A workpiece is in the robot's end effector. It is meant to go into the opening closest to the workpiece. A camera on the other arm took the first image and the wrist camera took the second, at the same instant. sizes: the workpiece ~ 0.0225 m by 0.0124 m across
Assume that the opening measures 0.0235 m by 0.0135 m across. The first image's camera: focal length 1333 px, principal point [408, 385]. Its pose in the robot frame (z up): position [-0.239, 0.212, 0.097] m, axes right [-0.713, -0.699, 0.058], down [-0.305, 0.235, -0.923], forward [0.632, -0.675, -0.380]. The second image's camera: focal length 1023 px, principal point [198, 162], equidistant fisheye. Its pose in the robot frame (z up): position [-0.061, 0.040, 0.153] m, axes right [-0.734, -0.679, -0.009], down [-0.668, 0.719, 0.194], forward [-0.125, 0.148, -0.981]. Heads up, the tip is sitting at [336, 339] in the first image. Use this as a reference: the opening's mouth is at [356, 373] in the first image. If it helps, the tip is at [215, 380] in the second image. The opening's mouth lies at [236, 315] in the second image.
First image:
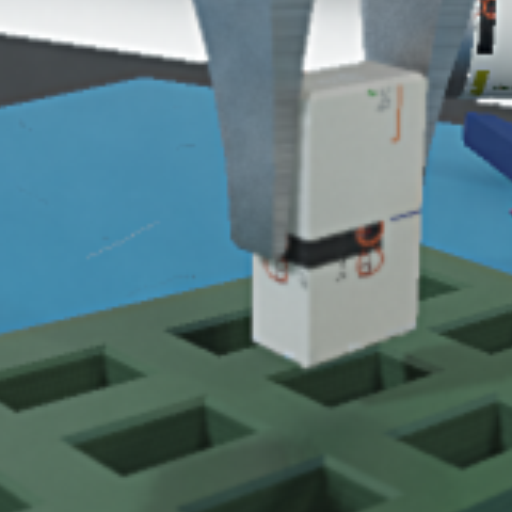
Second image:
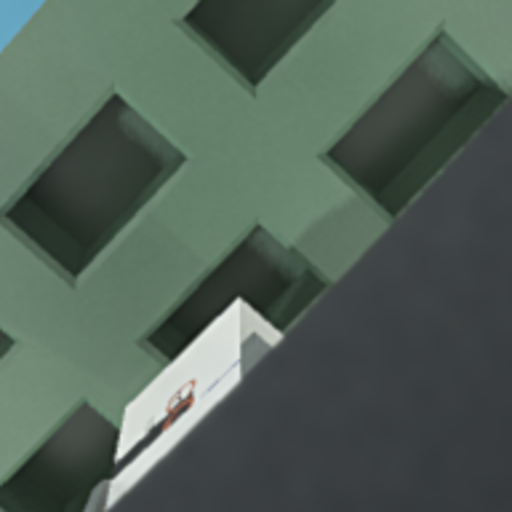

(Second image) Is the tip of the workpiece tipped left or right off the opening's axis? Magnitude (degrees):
1.2° right

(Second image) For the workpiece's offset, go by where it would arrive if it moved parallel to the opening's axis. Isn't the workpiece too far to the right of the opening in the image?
No

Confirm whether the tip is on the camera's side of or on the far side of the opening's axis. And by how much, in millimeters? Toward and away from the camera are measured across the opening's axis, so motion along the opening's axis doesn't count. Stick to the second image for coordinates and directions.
6.2 mm to the far side

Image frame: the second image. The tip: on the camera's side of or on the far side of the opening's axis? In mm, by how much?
6.2 mm to the far side

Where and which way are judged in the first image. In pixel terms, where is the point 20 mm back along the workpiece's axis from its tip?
[338, 214]

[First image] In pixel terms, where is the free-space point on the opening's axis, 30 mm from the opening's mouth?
[364, 190]

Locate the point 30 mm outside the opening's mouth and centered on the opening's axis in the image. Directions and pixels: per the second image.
[243, 404]

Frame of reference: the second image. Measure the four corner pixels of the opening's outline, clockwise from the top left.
[259, 225], [328, 288], [214, 401], [145, 342]

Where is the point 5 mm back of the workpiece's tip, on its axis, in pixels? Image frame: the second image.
[214, 397]

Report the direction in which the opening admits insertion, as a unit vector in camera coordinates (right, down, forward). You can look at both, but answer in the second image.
[0.01, -0.19, 0.98]

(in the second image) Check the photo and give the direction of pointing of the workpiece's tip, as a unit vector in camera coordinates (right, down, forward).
[0.03, -0.24, 0.97]

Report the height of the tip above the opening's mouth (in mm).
8.0

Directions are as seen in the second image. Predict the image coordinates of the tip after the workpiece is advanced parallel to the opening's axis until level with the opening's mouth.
[214, 358]

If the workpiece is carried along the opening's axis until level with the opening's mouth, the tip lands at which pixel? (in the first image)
[334, 387]

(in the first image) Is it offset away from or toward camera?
Toward

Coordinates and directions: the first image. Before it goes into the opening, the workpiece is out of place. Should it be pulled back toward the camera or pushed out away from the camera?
Pushed out

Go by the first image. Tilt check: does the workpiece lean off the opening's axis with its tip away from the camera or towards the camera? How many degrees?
2.9° away

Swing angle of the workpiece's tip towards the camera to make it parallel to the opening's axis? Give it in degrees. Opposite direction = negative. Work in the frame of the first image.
2.9
